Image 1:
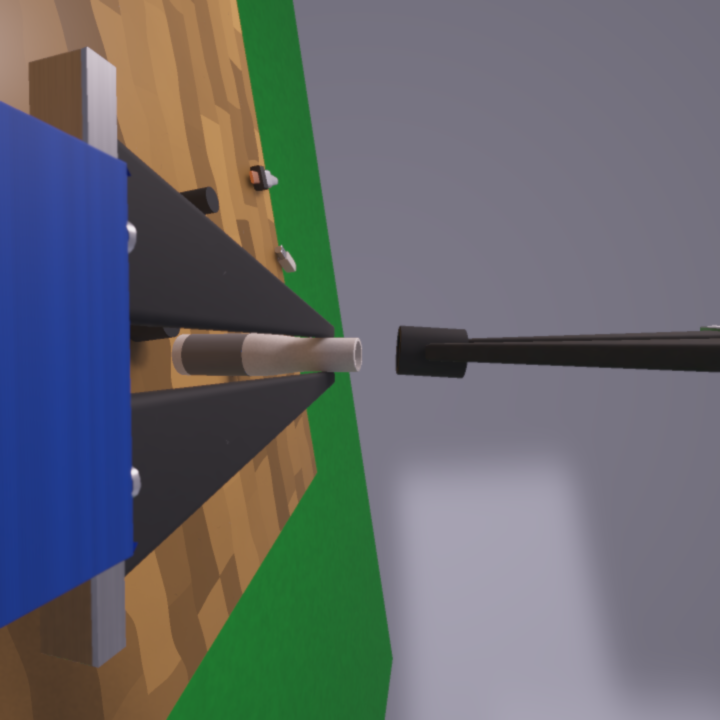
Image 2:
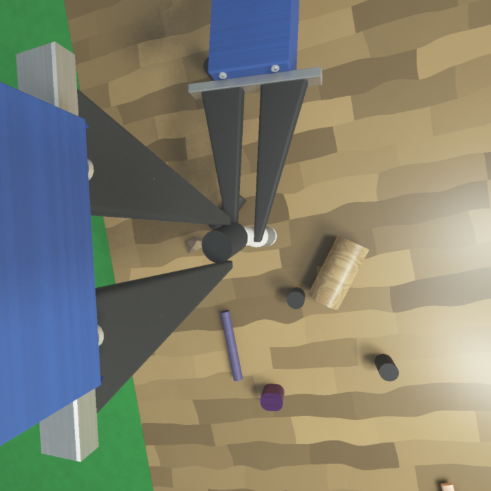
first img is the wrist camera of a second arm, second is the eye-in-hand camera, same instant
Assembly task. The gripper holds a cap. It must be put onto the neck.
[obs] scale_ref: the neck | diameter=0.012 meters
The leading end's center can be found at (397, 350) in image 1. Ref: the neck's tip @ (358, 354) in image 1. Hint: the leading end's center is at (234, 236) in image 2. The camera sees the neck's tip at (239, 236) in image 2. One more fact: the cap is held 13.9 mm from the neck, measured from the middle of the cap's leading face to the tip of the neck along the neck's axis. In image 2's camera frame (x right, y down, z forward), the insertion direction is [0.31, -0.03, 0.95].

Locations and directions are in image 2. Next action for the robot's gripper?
Swing the cap's rear end 13 degrees up in the image and 4 degrees towards the camera, pivoting on its leading end. Move the cap 2 mm away from the camera. Then slide it straight on.
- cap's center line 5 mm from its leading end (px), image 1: (412, 350)
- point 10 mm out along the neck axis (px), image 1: (386, 354)
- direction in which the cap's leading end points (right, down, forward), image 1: [-1.00, -0.06, 0.00]
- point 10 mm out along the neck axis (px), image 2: (233, 236)
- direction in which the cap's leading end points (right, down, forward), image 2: [0.36, -0.26, 0.89]
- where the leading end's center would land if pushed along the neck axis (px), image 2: (242, 236)
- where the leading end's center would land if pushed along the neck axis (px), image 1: (358, 350)
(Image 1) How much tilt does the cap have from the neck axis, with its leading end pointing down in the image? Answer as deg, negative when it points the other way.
-3
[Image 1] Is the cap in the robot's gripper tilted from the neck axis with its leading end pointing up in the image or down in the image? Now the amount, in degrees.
up, 3 degrees
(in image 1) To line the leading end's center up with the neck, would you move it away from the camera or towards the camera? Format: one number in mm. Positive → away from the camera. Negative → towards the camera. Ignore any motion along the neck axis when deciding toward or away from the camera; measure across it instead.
0
